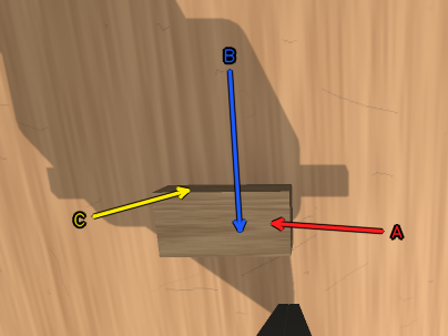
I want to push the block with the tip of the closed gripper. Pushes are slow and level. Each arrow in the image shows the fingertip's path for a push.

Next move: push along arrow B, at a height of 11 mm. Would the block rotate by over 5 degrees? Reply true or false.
true
